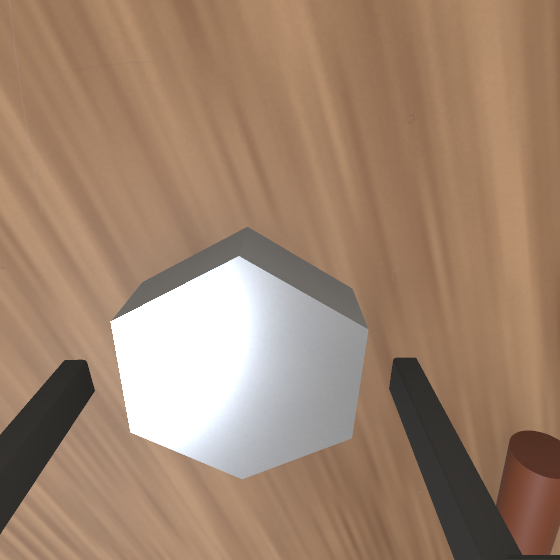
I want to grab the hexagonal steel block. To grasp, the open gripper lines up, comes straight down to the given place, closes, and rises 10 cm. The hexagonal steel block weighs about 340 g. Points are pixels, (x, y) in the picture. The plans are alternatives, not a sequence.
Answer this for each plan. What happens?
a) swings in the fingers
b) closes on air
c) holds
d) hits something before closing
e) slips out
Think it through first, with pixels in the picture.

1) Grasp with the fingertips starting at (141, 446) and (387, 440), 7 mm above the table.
Way in: clear.
The fingers overlap it by 12 mm from their tips.
They meet a corner or a slope.
That's too steep for friction to hold.
Answer: e

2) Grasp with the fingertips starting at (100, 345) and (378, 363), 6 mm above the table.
Way in: clear.
The fingers overlap it by 12 mm from their tips.
Width at the pads: 51 mm
Once gripped, the pads press on it head-on.
Weight: about 340 g
Center of mass: (244, 358), 1 mm horizontally from the middle of where it's gripped
The pads can hold that.
Answer: c

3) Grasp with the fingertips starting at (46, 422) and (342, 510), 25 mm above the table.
Way in: clear.
Between the pads: nothing. They close 7 mm short of it.
Answer: b

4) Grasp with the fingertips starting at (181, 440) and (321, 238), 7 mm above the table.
Way in: clear.
The fingers overlap it by 11 mm from their tips.
Width at the pads: 51 mm
Once gripped, the pads press on it head-on.
Weight: about 340 g
Center of mass: (244, 358), 1 mm horizontally from the middle of where it's gripped
The pads can hold that.
Answer: c

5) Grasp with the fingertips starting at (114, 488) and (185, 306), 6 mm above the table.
Way in: a finger hits the hexagonal steel block at (162, 311).
Answer: d

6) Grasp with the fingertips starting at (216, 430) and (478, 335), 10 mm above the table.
Way in: a finger hits the hexagonal steel block at (190, 455).
Answer: d
